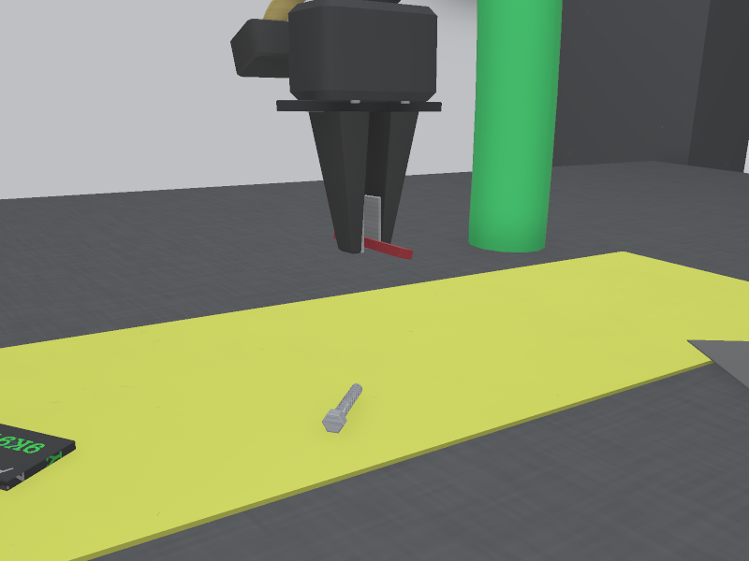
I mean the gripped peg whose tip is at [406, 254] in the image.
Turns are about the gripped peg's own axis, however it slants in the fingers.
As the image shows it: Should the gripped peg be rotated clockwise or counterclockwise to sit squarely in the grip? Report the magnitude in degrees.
Counterclockwise, 14 deg
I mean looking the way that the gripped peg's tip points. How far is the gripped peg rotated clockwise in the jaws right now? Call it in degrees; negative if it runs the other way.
-14
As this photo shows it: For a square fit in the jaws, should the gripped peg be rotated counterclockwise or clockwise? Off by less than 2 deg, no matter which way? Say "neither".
Counterclockwise
